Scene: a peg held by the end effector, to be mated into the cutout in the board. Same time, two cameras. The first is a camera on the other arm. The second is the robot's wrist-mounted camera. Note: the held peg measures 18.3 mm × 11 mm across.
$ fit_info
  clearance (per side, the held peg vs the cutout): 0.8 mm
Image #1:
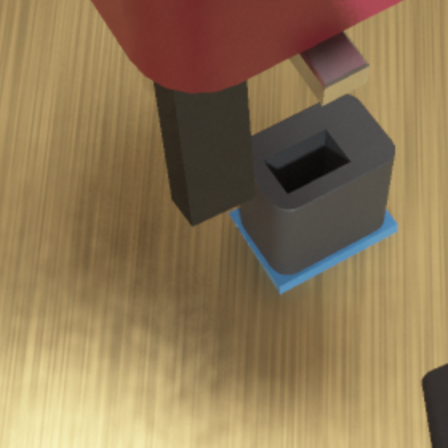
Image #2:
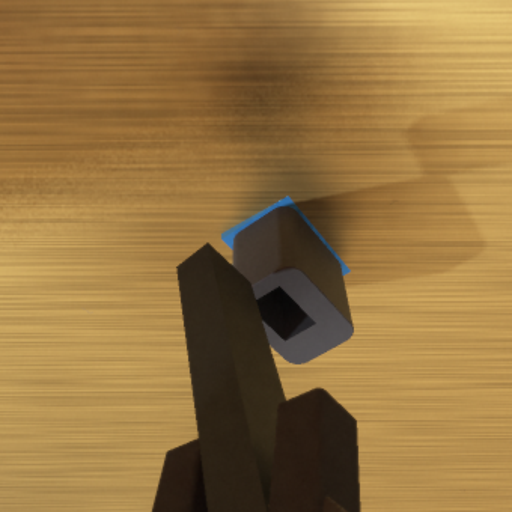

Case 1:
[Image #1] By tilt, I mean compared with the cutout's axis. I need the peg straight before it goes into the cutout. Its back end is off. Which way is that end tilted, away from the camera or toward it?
Away from the camera.
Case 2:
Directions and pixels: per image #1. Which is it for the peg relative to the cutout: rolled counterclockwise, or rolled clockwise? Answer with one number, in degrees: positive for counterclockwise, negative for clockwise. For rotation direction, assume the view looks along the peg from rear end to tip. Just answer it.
0.0
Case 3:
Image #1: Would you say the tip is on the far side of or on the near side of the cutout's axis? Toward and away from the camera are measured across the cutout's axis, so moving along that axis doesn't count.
Near side
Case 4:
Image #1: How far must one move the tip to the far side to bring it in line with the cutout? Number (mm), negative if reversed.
+16.5
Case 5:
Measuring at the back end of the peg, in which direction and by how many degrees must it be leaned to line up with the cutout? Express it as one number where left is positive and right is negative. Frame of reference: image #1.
-1.9°
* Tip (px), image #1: (213, 198)
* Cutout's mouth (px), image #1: (307, 161)
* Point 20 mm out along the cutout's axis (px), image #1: (309, 116)
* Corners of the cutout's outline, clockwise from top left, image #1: (262, 160), (325, 129), (351, 161), (287, 194)
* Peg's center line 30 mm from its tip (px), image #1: (203, 111)
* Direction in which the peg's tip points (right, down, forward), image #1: [0.06, 0.62, 0.78]
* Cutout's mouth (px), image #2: (282, 314)
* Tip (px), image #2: (214, 275)
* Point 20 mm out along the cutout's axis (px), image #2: (285, 360)
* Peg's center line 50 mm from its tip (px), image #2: (243, 406)
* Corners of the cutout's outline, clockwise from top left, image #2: (247, 305), (279, 285), (316, 323), (285, 341)
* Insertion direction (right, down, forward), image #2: [-0.11, -0.64, 0.76]
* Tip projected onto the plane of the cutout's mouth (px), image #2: (216, 258)
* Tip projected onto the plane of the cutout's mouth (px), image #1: (214, 215)
